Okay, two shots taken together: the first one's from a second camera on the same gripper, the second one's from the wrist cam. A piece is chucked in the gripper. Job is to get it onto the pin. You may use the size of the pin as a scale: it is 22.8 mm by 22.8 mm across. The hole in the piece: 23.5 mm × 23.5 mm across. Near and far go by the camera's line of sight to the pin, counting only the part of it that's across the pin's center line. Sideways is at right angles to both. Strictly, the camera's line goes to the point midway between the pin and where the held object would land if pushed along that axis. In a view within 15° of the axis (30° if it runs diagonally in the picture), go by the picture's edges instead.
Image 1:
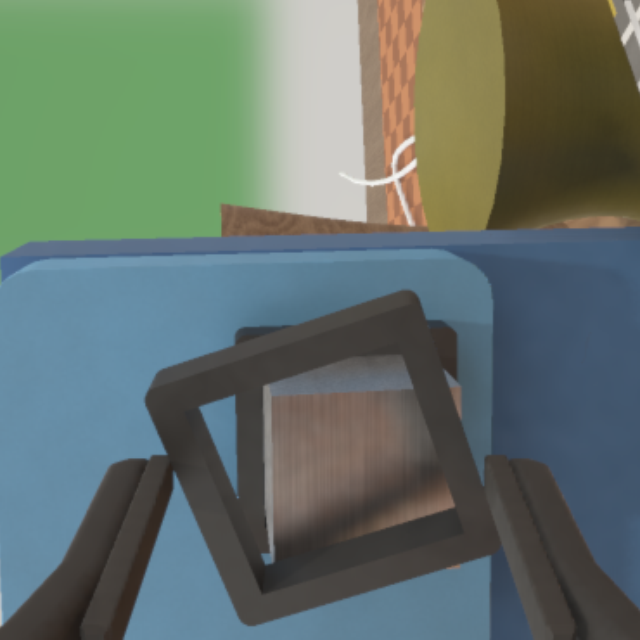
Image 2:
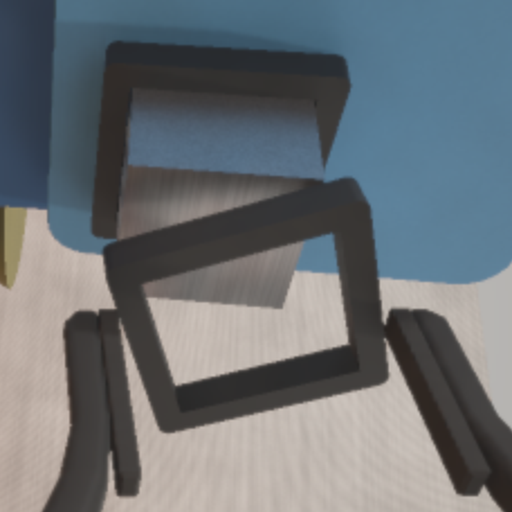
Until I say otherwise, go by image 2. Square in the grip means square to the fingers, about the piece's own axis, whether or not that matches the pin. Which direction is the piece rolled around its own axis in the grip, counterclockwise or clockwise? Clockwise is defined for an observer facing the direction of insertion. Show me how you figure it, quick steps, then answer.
Across its leading end, its midline runs from (129, 332) to (368, 271)
Square in the fingers, that would run from (126, 303) to (364, 302)
So it's rolled about 19° counterclockwise
So: Counterclockwise
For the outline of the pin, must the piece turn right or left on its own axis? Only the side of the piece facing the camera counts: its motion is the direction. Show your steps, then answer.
Across its leading end, its midline runs from (129, 332) to (368, 271)
Matched to the pin, that would run from (126, 303) to (364, 302)
So it's rolled about 19° left
So: Right
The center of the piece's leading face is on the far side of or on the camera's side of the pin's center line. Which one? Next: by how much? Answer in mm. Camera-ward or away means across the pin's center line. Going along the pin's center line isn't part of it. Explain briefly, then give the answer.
Image 2: leading end at (245, 302), pin at (210, 241)
Image 1: leading end at (327, 449), pin at (368, 484)
Let g be the gap along the axis, d the offset away from image 2's camera, and s the offset to the right in image 2
s ≈ 4.1 mm
In image 2 it looks 8.0 mm out along the axis: 0.7 g + 0.72 d - 0.02 s = 8.0
In image 1 it looks -5.3 mm out along the axis: 0.43 g - 0.89 d - 0.18 s = -5.3
Solving: g = 4.2 mm, d = 7.2 mm
So: 7.2 mm to the far side
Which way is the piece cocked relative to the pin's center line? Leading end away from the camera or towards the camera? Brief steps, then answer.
Leading end at (245, 302)
10 mm back along its center line: (262, 356)
If it were straight, that would be at (248, 364)
The difference has a component of 5.9 px towards the camera
At about 5.19 px/mm, that's 5.9 / 5.19 = 1.1 mm
Its tail end leans asin(1.1 / 10) = 6° that way, so its leading end points away from the camera
So: Away
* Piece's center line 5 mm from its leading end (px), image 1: (327, 472)
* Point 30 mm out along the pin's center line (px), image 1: (432, 630)
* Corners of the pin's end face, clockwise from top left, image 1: (271, 396), (461, 386), (460, 567), (274, 582)
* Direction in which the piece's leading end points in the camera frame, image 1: [0.00, -0.24, 0.97]
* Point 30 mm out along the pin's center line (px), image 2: (213, 439)
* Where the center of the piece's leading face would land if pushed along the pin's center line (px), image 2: (244, 279)
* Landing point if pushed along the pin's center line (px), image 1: (322, 436)
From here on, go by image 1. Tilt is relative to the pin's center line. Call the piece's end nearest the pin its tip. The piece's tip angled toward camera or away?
toward
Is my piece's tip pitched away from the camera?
No.
